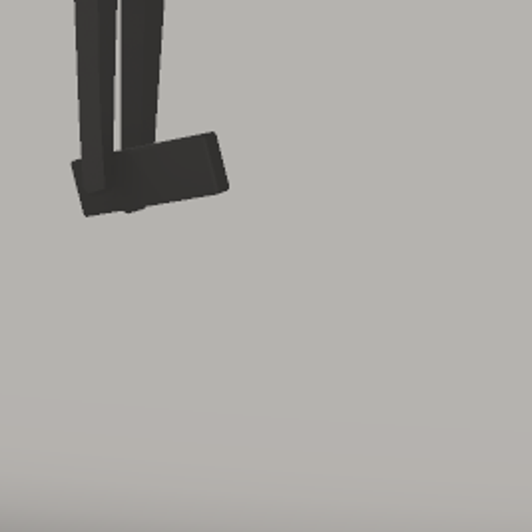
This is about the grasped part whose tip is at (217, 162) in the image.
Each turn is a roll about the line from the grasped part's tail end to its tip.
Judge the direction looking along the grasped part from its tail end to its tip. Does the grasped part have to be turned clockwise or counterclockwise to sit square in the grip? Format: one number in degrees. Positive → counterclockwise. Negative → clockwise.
31

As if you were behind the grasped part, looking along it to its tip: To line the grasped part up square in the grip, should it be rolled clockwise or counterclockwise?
Counterclockwise
